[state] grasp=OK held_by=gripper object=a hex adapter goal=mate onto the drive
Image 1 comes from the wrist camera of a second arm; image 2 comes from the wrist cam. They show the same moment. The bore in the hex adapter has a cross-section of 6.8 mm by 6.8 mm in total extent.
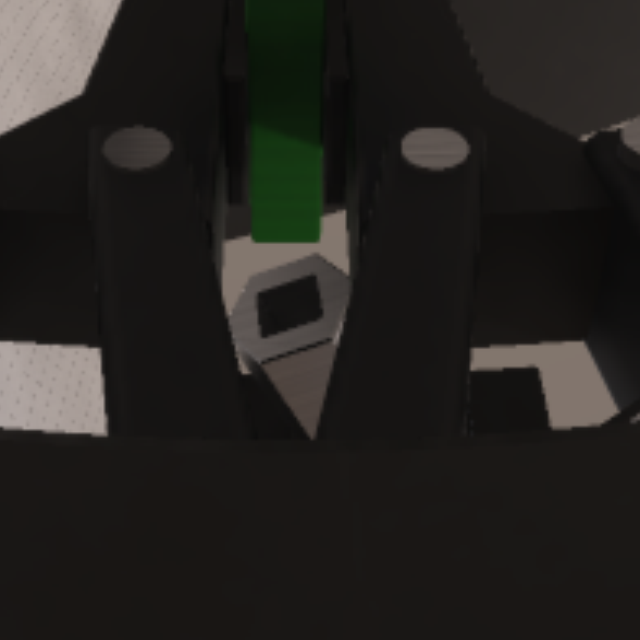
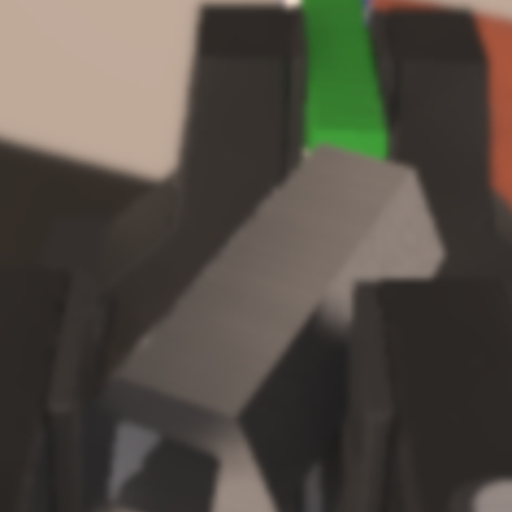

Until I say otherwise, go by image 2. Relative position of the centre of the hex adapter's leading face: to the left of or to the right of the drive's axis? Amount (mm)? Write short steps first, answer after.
Leading end at (354, 226), drive at (347, 164)
Gap along the axis ≈ 13.5 mm
Pushed straight on, it lands at (345, 148)
Its miss has a component of 0.6 px to the left
Scale that way ≈ 11.65 px/mm
Offset = 0.6 / 11.65 = 0.1 mm
=> 0.1 mm left

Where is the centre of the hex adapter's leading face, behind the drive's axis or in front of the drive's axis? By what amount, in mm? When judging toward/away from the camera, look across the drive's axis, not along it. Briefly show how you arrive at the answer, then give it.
Image 2: leading end at (354, 226), drive at (347, 164)
Image 1: leading end at (288, 305), drive at (286, 219)
Let g be the gap along the axis, d the offset away from image 2's camera, and s the offset to the right in image 2
s ≈ -0.1 mm
In image 2 it looks 4.9 mm out along the axis: 0.47 g + 0.88 d = 4.9
In image 1 it looks 9.0 mm out along the axis: 0.74 g + 0.66 d - 0.1 s = 9.0
Solving: g = 13.7 mm, d = -1.8 mm
=> 1.8 mm in front

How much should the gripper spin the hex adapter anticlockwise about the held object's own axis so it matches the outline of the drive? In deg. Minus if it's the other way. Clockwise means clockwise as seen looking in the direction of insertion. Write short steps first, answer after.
Across its leading end, its midline runs from (271, 201) to (439, 251)
Matched to the drive, that would run from (270, 209) to (440, 243)
So it's rolled about 6° clockwise
=> 6

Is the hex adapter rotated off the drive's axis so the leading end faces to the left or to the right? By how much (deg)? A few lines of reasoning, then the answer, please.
Leading end at (354, 226)
30 mm back along its center line: (204, 427)
If it were straight, that would be at (380, 460)
The difference has a component of 171.4 px to the left
At about 15.92 px/mm, that's 171.4 / 15.92 = 10.8 mm
Its back end leans asin(10.8 / 30) = 21° that way, so its leading end points to the right
=> 21° right
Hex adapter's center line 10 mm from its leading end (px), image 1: (323, 362)
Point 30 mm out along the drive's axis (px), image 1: (286, 416)
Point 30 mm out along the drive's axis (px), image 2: (370, 360)
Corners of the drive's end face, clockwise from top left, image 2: (312, 130), (386, 131), (382, 196), (309, 195)
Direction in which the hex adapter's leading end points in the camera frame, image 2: [0.39, -0.25, 0.89]
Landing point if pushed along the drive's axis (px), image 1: (289, 209)

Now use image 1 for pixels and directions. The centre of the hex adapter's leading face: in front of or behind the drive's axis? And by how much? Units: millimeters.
1.5 mm behind

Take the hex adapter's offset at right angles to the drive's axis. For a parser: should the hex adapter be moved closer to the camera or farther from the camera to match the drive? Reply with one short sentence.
It should be moved closer to the camera.
